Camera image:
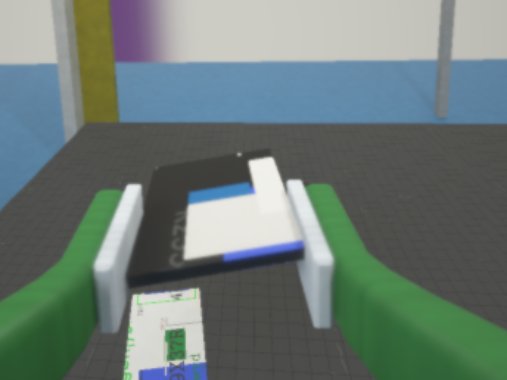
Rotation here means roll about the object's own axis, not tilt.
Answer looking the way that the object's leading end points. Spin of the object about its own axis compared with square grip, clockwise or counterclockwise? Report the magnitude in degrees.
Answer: counterclockwise, 8°
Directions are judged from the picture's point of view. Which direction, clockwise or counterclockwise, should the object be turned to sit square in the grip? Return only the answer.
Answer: clockwise
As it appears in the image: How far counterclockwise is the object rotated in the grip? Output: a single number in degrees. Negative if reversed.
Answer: +8
